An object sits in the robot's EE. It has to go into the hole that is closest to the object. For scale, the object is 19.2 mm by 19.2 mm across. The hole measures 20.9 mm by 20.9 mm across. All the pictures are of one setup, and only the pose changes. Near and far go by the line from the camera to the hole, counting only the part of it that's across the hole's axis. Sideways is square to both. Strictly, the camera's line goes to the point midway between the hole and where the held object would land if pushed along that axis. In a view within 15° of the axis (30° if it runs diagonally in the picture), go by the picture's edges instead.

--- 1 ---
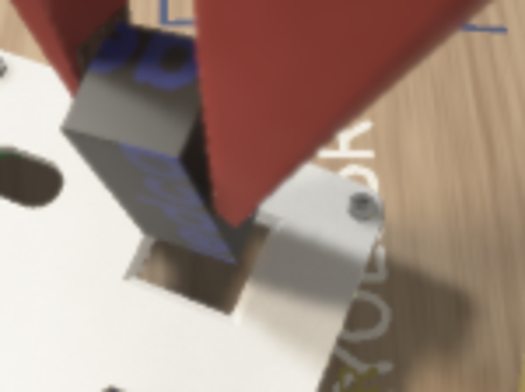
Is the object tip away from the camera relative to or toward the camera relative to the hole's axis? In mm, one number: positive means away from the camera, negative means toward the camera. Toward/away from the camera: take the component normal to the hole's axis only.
3.4

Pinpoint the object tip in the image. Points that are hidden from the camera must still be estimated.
(208, 202)

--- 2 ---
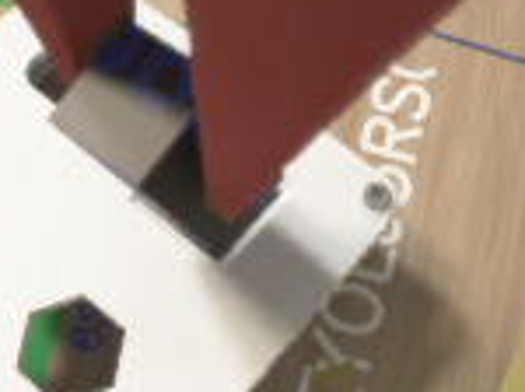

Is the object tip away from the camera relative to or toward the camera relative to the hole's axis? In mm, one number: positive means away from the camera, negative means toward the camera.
-5.6

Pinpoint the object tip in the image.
(215, 189)

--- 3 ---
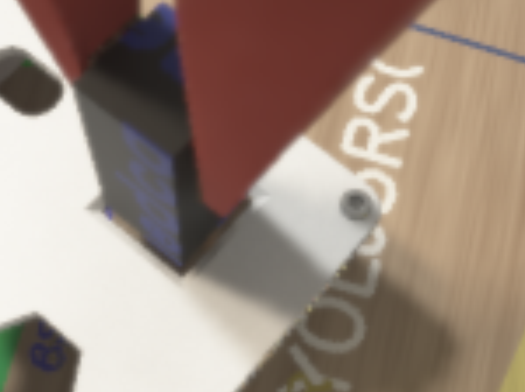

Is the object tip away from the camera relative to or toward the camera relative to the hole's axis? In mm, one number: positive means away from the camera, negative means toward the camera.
0.0

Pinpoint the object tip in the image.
(176, 199)

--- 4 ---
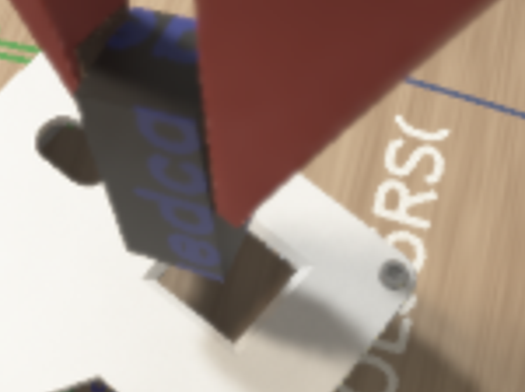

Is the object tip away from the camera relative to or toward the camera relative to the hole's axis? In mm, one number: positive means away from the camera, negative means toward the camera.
3.2

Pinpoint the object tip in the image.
(195, 224)

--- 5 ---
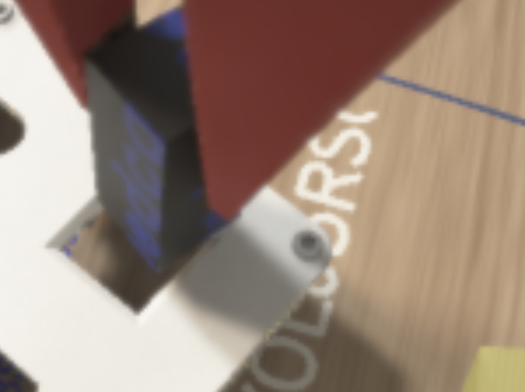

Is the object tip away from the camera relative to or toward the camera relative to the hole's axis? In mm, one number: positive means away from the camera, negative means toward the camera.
2.7

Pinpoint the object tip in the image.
(168, 207)

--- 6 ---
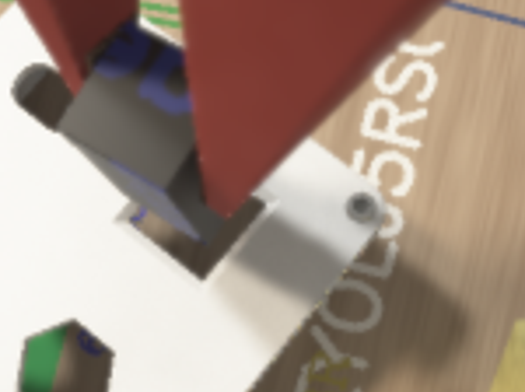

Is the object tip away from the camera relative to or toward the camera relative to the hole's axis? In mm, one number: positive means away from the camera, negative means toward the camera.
1.2

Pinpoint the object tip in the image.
(193, 178)

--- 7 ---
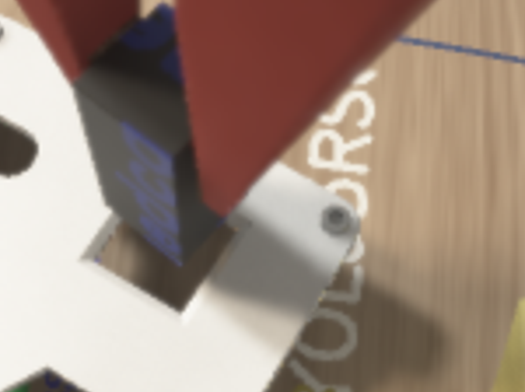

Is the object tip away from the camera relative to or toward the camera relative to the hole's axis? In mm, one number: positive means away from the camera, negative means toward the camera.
4.5

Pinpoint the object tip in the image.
(176, 199)

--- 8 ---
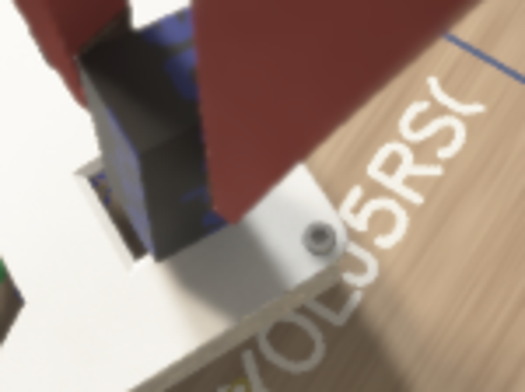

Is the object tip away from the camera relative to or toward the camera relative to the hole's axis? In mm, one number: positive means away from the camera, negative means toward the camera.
-5.9

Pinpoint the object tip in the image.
(176, 198)
